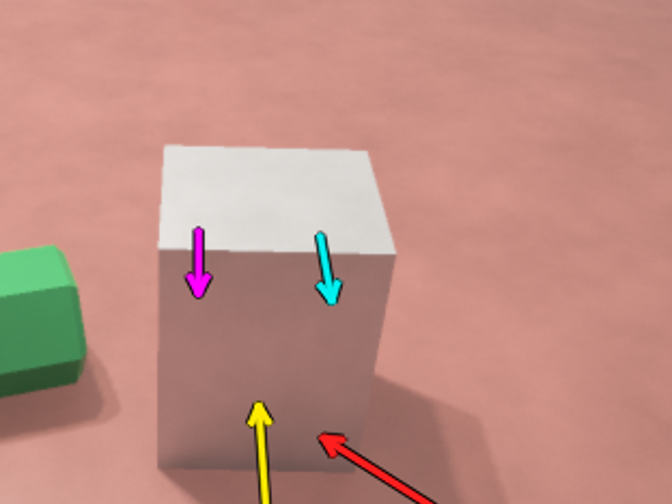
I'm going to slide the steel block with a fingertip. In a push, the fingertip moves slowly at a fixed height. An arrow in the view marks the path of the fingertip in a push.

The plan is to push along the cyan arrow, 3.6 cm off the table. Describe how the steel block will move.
It slides, and turns clockwise by about 20° (seen from above).

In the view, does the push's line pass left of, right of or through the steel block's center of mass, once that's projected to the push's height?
Right of it

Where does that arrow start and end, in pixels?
From [320, 235] to [331, 300]
